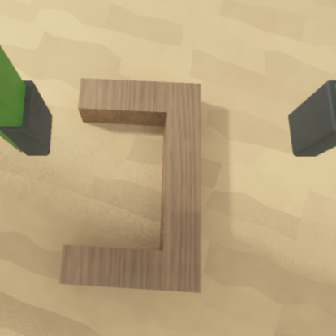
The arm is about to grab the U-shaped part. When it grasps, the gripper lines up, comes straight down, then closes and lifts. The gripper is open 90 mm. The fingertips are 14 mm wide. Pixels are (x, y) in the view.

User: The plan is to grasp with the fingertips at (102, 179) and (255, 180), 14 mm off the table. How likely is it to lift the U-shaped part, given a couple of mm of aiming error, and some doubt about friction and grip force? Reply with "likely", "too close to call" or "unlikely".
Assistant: likely
